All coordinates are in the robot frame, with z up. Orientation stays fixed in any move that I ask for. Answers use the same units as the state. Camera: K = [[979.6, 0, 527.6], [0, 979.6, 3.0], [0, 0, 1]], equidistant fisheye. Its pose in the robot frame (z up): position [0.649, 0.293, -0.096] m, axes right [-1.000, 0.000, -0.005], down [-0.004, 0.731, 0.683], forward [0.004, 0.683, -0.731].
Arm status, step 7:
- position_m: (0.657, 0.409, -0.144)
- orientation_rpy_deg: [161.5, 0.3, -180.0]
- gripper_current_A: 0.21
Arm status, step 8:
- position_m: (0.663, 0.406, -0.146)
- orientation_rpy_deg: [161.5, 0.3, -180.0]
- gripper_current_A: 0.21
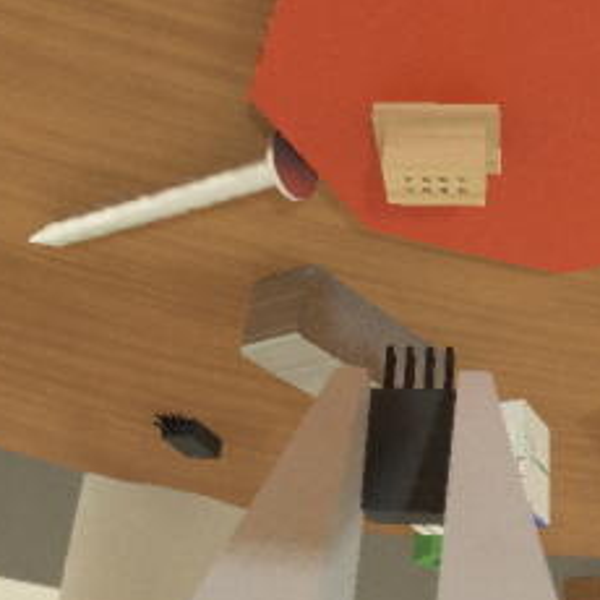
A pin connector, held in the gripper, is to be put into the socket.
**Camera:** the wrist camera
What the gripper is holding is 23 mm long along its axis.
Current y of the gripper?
0.406 m
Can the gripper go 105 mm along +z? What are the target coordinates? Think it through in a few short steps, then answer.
Now at (0.663, 0.406, -0.146)
Move by (0.000, 0.000, 0.105)
x: 0.663 + 0.000 = 0.663
y: 0.406 + 0.000 = 0.406
z: -0.146 + 0.105 = -0.041
Answer: (0.663, 0.406, -0.041)
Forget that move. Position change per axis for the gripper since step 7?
(0.006, -0.003, -0.002)
